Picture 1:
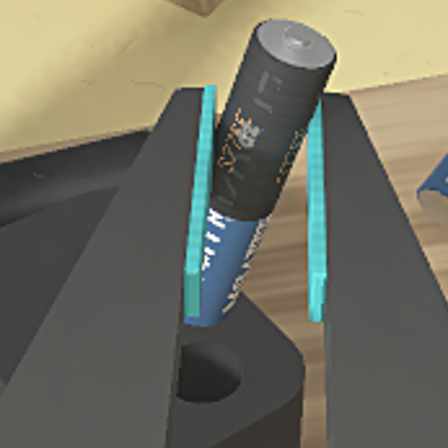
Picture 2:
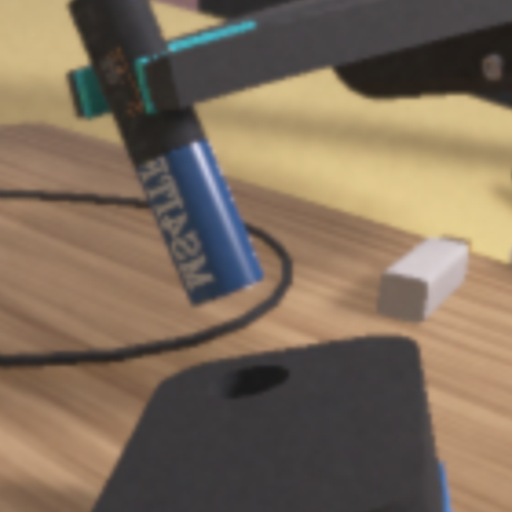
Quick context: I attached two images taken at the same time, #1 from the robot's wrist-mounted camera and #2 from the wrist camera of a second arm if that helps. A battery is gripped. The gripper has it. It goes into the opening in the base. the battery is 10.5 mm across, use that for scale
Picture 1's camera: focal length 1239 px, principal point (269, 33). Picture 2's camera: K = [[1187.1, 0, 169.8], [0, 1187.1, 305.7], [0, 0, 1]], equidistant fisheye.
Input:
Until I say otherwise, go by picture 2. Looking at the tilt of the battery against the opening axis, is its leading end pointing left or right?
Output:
right

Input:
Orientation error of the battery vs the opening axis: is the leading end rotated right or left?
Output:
right

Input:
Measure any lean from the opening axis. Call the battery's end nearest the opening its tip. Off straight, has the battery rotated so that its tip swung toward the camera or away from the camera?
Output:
Toward the camera

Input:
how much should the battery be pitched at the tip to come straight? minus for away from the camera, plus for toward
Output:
-13°

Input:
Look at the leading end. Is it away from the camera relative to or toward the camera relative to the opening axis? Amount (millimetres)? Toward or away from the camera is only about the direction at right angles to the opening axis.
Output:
1.6 mm toward

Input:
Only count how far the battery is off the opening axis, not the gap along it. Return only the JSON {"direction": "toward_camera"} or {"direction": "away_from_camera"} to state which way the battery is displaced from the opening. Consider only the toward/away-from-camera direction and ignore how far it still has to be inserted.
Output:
{"direction": "toward_camera"}
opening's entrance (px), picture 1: (202, 371)
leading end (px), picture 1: (194, 298)
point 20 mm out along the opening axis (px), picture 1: (203, 266)
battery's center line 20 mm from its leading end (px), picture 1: (236, 191)
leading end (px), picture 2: (228, 293)
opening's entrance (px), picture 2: (248, 381)
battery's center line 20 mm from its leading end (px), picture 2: (170, 153)
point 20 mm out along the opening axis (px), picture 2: (216, 241)
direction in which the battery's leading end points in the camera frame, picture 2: [0.38, 0.92, 0.04]
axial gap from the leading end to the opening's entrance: 13.1 mm
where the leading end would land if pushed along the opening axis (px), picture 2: (249, 385)
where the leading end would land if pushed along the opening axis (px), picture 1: (194, 366)
